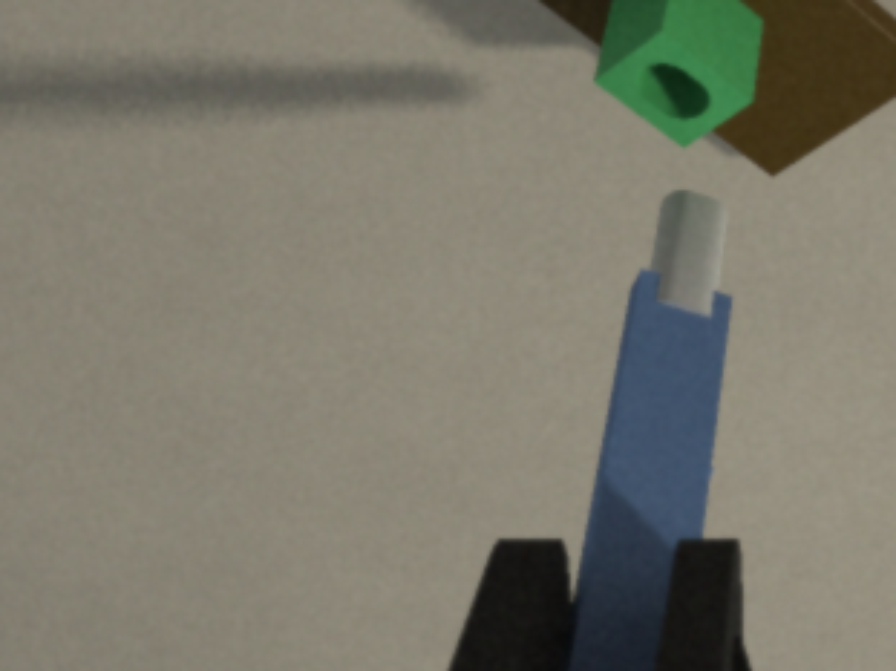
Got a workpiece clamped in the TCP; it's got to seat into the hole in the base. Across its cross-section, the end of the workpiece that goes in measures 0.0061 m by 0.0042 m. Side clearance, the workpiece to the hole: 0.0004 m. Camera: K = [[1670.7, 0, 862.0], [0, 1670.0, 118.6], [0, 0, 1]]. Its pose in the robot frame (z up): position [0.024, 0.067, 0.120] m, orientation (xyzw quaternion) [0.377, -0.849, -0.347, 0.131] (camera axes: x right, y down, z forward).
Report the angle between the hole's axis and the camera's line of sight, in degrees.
43.3
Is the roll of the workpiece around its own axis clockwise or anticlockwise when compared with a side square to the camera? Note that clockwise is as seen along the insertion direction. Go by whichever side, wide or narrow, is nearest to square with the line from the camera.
Clockwise
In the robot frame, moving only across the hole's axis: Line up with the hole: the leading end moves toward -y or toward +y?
-y
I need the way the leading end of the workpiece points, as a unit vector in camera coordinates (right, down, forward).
[0.04, -0.69, 0.73]
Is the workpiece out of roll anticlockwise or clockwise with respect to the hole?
Anticlockwise
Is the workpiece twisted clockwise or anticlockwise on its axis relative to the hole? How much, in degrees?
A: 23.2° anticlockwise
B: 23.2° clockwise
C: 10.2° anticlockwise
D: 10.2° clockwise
A
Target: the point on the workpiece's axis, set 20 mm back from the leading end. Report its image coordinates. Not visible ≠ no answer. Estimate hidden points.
(667, 386)
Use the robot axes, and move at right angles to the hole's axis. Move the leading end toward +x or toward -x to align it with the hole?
+x
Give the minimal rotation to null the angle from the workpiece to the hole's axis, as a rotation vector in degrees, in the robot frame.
[0, 0, 0]
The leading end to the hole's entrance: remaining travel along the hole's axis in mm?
2.8 mm
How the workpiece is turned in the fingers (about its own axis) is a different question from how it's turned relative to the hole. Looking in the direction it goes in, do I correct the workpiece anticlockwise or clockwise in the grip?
anticlockwise
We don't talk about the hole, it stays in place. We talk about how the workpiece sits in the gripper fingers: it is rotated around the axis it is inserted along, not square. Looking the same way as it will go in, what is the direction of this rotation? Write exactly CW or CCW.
CW
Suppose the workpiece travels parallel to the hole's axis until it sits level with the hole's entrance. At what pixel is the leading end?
(698, 186)
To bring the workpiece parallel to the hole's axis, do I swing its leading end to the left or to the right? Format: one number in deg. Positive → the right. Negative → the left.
0.0
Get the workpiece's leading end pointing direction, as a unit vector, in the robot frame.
[0.00, 0.00, -1.00]
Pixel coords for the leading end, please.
(694, 208)
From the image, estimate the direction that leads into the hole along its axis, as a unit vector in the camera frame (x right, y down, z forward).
[0.04, -0.69, 0.73]
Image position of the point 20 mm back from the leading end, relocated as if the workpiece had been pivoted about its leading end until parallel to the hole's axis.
(667, 386)
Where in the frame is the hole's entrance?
(673, 91)
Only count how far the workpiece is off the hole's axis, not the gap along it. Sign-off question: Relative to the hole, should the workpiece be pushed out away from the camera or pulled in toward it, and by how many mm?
In toward the camera, 11.2 mm
